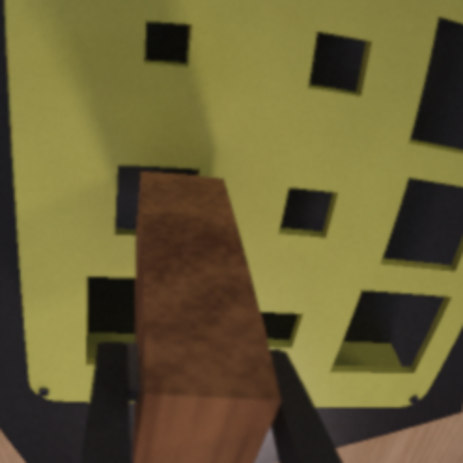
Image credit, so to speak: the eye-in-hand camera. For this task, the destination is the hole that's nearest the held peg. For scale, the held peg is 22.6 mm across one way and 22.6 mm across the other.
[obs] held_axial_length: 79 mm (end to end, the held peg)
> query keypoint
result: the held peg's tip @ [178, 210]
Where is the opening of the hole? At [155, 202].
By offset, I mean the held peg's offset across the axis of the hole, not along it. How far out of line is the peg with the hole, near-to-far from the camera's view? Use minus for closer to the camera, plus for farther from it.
+1 mm

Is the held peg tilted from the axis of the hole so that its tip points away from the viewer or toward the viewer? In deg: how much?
toward, 1°

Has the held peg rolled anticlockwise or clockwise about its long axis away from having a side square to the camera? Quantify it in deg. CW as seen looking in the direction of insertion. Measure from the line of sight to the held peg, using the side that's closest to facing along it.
clockwise, 13°

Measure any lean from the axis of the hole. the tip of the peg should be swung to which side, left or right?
left

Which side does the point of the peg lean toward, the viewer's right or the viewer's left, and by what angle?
The viewer's right, 2°

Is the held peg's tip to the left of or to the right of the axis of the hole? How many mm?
right, 6 mm

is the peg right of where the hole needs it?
yes

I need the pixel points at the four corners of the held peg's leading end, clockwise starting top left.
[141, 171], [223, 178], [212, 246], [135, 241]

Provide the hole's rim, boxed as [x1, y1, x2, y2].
[114, 164, 199, 238]

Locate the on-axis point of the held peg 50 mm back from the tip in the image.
[192, 330]

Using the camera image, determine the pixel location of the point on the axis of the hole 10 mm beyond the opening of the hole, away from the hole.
[158, 219]

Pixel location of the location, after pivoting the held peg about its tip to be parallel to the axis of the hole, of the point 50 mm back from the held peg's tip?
[200, 326]

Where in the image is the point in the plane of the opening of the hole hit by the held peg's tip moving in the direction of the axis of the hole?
[177, 203]

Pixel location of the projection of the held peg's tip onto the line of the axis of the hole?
[156, 209]
